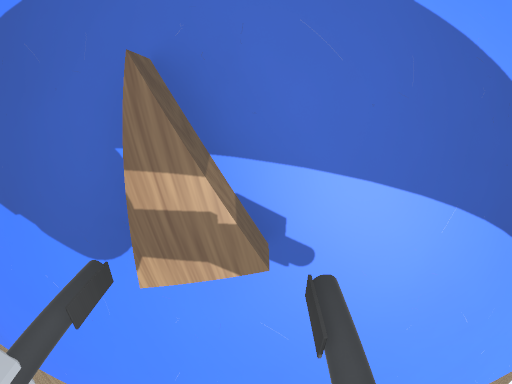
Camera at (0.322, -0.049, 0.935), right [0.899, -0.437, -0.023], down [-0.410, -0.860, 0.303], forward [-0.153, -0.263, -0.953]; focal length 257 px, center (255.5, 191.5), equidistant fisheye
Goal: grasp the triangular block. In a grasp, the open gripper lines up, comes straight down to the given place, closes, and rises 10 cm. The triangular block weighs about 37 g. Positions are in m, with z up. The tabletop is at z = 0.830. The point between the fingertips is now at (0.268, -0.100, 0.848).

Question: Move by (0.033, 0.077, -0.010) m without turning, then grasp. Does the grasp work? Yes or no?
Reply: Yes
